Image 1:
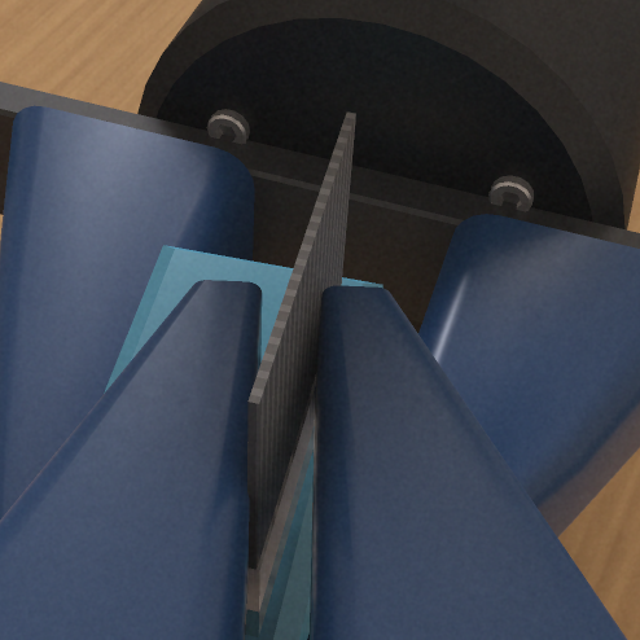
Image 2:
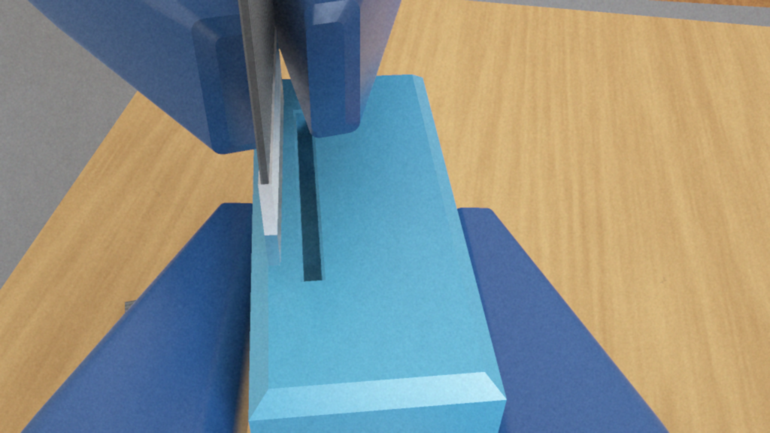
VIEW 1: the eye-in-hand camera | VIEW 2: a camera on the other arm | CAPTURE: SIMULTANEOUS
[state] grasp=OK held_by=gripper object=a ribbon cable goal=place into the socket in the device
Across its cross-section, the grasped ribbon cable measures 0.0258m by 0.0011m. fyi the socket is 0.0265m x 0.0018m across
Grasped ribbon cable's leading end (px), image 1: (294, 489)
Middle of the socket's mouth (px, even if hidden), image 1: (256, 497)
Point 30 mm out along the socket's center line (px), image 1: (256, 246)
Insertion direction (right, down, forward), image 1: [-0.04, 0.67, 0.74]
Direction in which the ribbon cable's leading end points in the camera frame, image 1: [-0.05, 0.67, 0.74]
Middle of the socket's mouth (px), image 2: (307, 184)
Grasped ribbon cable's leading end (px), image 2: (276, 173)
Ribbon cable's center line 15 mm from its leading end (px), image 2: (264, 47)
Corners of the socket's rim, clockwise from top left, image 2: (295, 111), (310, 110), (322, 278), (303, 279)
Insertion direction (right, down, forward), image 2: [-0.03, 0.72, 0.70]
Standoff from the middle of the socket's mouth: 2 mm
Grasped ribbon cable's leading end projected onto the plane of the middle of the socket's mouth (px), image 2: (278, 187)
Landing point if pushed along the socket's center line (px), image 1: (293, 503)
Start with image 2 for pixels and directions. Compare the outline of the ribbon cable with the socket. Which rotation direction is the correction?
Counterclockwise
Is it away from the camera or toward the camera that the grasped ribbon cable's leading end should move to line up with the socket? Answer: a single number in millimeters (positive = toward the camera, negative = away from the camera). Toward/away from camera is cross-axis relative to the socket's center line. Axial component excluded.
0
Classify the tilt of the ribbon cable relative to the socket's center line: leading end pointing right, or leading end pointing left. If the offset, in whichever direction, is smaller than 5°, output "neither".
neither
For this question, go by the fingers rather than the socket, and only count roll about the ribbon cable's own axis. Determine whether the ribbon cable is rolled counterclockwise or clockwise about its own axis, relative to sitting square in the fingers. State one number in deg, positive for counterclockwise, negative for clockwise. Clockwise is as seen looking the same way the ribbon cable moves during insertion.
-12.4
